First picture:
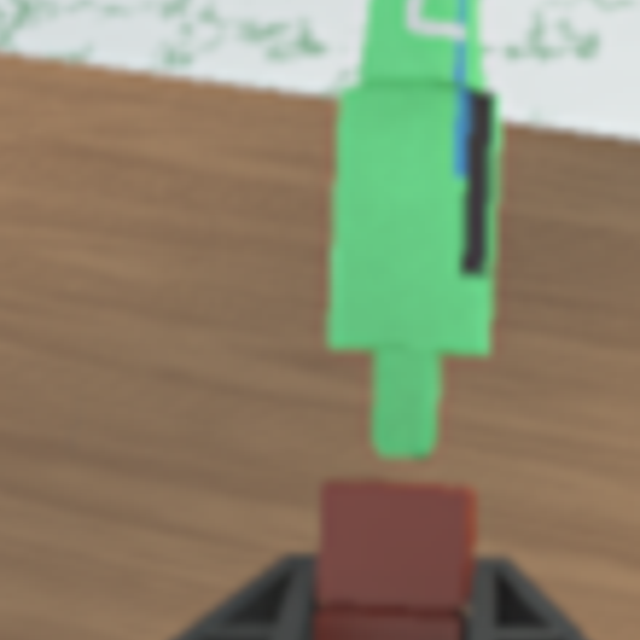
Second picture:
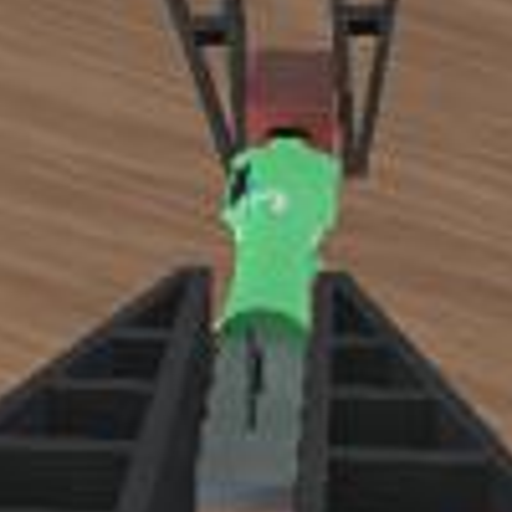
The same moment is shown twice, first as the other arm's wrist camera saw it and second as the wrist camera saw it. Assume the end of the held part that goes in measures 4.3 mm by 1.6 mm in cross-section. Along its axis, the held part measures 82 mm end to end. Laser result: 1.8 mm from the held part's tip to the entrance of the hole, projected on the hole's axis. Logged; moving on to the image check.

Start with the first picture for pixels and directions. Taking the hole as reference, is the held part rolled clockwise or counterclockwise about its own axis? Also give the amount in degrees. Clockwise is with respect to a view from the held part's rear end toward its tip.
Can't tell exactly from this view: probably between 8.0° clockwise and 24.0° counterclockwise. I'd look again from closer, or from another side.

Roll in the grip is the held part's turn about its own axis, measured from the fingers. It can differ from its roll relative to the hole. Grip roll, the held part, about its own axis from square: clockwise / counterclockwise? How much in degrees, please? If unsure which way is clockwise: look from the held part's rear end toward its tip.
Hard to tell from this view: somewhere between 25.0° clockwise and 7.0° counterclockwise. A closer look or another angle would help.

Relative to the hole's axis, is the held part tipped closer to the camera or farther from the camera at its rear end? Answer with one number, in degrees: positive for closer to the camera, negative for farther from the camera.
0.0

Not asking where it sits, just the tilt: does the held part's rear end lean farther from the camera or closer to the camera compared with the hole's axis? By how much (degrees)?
0.0°

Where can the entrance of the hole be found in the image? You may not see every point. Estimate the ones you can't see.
(401,483)

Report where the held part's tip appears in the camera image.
(403,457)

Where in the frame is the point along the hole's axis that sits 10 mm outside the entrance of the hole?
(409,333)

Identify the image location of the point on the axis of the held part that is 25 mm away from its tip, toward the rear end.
(421,79)

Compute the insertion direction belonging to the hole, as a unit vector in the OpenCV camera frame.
[-0.05, 1.00, 0.07]

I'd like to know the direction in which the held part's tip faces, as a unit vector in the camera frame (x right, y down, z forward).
[-0.05, 1.00, 0.07]

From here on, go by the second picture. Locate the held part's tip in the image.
(288,143)

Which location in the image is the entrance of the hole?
(288,138)

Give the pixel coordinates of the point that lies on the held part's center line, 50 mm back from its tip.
(266,322)

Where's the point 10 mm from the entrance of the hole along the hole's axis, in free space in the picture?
(285,167)

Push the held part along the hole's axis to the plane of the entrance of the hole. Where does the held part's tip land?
(288,138)

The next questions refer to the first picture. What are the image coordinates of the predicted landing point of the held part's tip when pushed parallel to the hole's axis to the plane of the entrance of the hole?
(401,483)
